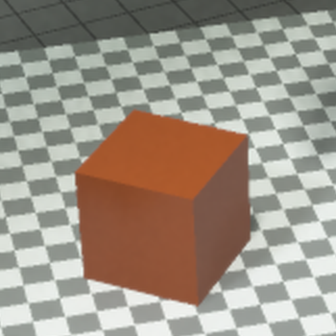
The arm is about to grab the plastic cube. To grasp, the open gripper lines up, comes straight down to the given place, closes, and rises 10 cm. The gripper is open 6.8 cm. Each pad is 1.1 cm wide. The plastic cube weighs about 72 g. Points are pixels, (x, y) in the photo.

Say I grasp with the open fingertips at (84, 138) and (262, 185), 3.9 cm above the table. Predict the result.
It's held firmly, and lifts cleanly.
